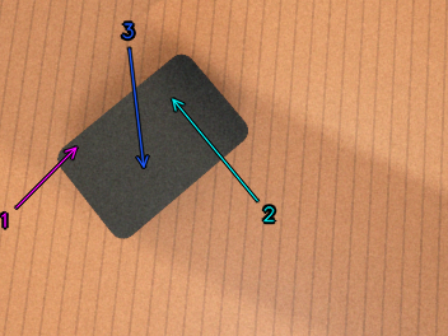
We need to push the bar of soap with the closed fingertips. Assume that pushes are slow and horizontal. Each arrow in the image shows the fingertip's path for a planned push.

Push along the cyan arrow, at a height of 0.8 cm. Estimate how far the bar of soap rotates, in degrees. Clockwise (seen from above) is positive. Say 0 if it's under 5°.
-42
